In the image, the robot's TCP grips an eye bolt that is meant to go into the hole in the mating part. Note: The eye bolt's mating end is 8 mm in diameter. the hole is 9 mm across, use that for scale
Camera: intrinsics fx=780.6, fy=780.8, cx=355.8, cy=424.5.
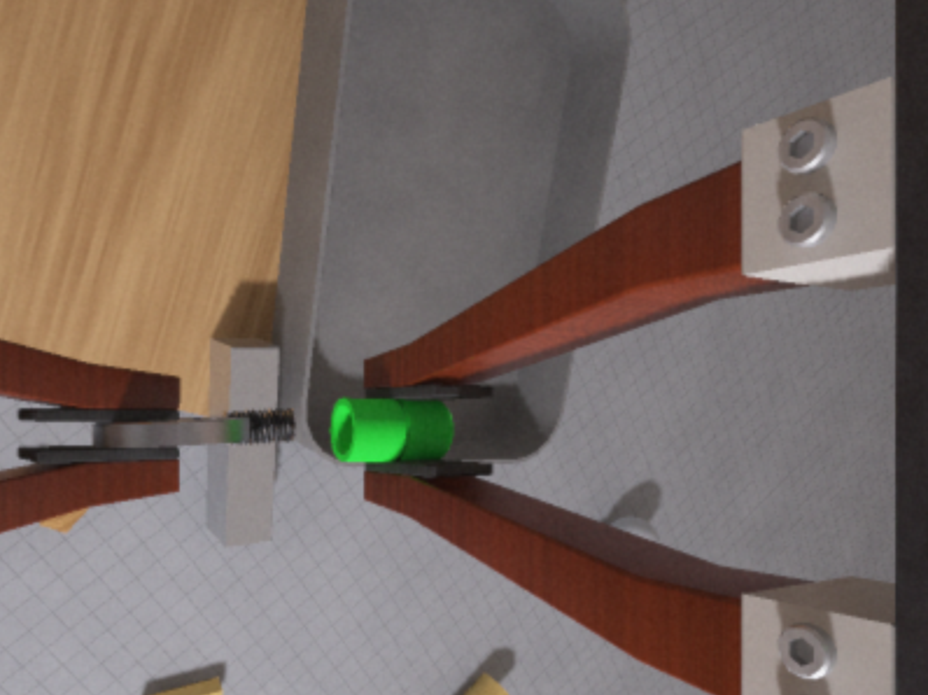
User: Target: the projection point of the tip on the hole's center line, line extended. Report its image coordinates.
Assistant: (308, 430)
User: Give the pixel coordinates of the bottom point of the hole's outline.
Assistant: (342, 451)
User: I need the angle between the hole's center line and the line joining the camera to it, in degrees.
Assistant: 67
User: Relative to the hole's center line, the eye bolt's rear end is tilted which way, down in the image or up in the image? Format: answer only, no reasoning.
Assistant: down
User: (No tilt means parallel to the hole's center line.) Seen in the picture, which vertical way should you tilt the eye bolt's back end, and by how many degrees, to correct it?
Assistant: Up, 3°
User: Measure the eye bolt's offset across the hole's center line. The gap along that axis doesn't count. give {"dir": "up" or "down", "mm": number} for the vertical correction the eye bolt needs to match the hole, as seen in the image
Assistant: {"dir": "down", "mm": 1.0}
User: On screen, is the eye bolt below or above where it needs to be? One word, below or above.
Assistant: above
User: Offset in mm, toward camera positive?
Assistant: -9.6 mm
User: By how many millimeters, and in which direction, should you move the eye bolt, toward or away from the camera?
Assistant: 9.6 mm toward the camera
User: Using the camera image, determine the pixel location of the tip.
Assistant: (292, 425)
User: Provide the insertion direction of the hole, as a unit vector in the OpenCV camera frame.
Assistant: [0.91, 0.00, 0.41]
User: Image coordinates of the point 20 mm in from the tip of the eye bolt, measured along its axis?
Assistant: (200, 429)
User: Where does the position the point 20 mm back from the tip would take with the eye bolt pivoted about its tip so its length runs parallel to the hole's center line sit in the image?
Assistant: (202, 425)
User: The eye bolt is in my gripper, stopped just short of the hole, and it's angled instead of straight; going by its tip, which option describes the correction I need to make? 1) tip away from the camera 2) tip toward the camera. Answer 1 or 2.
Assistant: 1
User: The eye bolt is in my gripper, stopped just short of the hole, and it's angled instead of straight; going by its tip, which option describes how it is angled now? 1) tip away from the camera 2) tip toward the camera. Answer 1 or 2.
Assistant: 2
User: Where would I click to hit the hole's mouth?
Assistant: (342, 430)
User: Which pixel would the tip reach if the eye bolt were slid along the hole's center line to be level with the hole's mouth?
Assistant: (325, 425)
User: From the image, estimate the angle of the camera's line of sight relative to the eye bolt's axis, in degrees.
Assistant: 78
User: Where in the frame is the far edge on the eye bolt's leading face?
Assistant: (289, 425)
